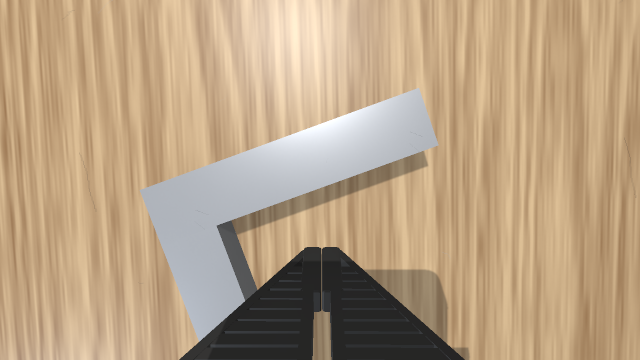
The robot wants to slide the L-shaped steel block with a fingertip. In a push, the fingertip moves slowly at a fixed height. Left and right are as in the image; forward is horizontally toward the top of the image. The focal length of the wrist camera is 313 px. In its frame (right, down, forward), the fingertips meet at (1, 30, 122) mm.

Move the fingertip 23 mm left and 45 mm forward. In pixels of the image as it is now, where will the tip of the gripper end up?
(262, 139)

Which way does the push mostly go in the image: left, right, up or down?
up

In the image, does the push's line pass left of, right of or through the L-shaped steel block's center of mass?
Right of it

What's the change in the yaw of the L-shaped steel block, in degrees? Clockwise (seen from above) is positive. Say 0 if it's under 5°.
-18

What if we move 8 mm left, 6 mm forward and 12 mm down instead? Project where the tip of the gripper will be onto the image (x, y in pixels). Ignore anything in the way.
(302, 234)
